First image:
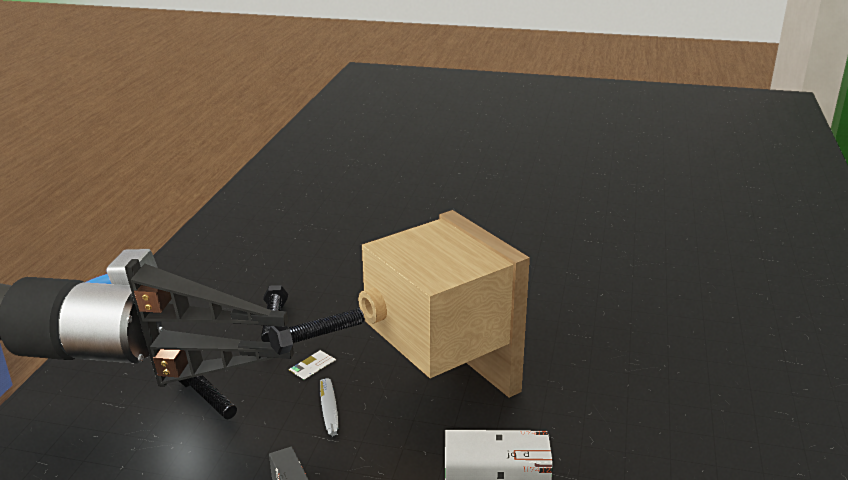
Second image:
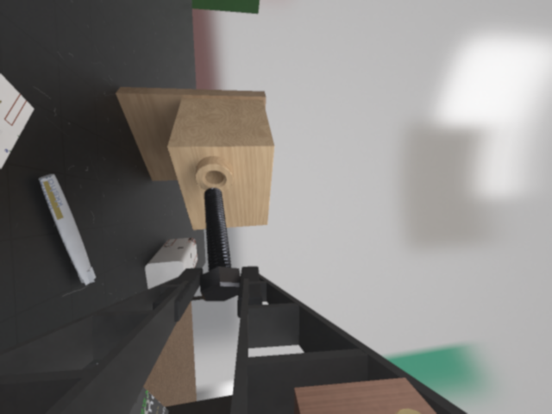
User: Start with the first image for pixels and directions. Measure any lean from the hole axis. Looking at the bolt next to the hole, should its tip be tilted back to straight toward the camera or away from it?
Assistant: Its tip should be tilted back toward the camera.
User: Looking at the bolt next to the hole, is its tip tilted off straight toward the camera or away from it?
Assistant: Its tip is tilted off away from the camera.
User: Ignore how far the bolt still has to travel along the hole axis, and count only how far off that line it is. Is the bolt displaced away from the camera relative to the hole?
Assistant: No
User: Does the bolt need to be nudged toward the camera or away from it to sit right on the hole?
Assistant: Away from it
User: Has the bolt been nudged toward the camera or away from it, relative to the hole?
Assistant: Toward it
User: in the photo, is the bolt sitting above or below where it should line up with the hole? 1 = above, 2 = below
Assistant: 2
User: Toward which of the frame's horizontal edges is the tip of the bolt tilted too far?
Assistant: Toward the bottom edge
